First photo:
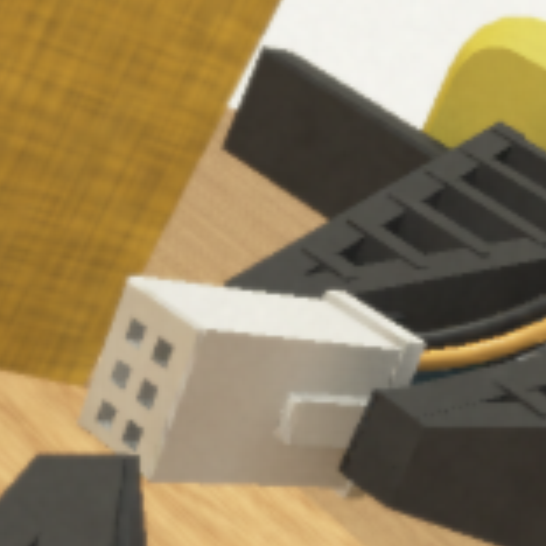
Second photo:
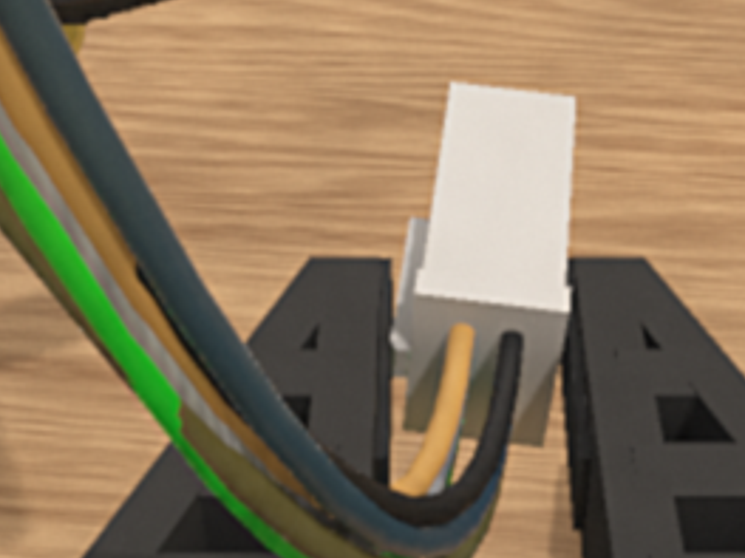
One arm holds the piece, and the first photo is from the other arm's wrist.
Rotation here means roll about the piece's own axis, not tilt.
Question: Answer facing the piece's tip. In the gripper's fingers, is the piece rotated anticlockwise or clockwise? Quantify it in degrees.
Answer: anticlockwise, 4°
